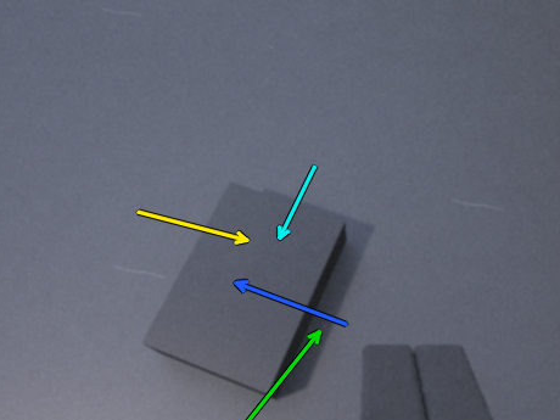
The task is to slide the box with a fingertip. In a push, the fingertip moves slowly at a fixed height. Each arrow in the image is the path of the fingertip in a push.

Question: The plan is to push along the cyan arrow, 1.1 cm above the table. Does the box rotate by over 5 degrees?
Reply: No.
